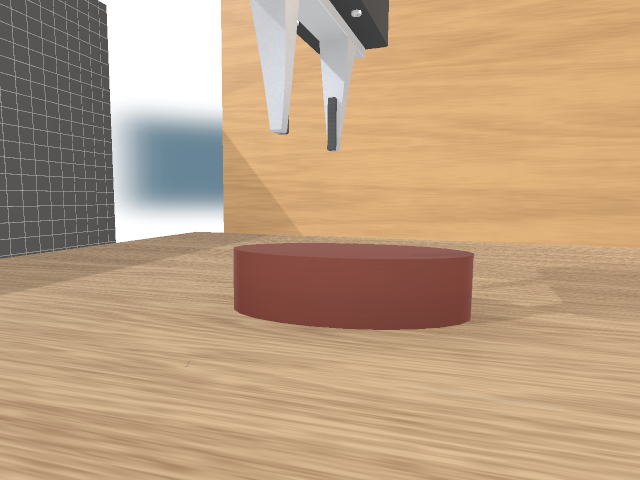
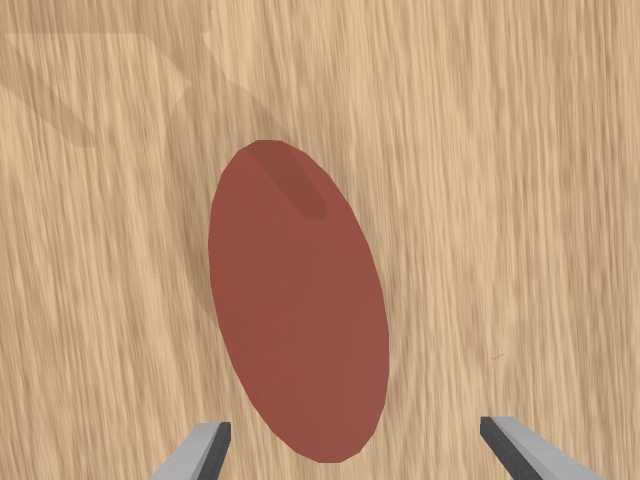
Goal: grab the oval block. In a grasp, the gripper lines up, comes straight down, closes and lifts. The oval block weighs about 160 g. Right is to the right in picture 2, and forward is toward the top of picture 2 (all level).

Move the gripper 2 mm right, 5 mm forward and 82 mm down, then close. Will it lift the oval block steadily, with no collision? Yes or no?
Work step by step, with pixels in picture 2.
Open fingertips: (272, 316) and (407, 314)
Their height above the table: 2 mm
Way in: a finger hits the oval block at (263, 333).
Answer: No
